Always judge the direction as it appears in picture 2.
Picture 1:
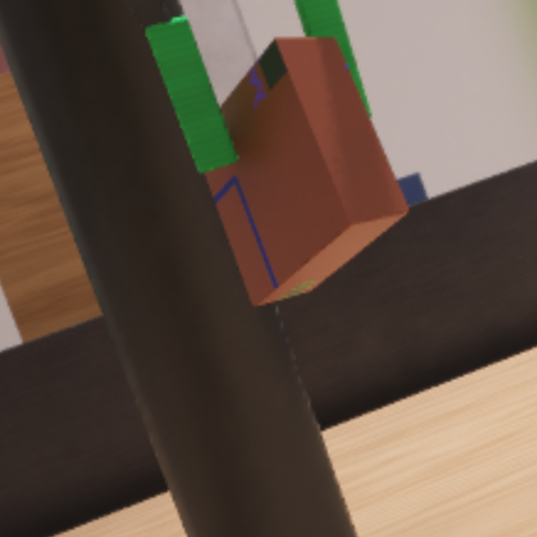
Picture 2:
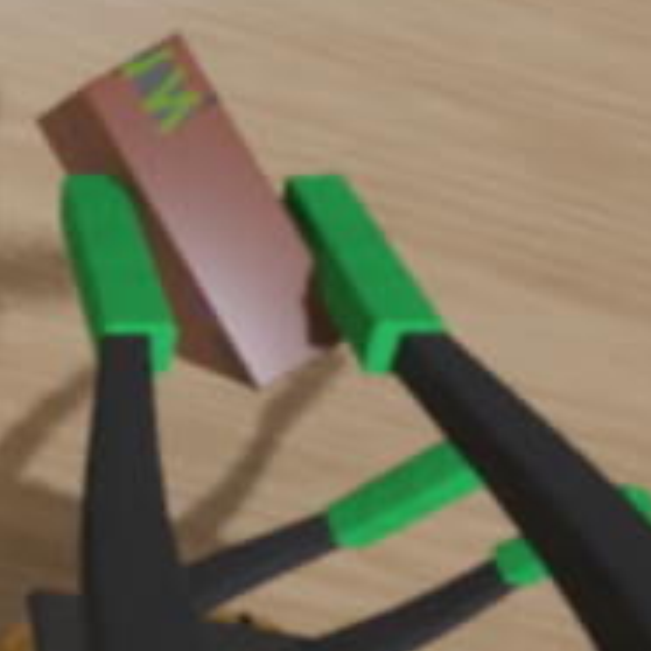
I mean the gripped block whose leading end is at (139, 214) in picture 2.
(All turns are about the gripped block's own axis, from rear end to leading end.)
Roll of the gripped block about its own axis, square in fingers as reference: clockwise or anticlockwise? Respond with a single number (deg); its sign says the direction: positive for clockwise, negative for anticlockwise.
-29

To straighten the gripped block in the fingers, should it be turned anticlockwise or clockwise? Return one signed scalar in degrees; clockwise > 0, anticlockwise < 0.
+29
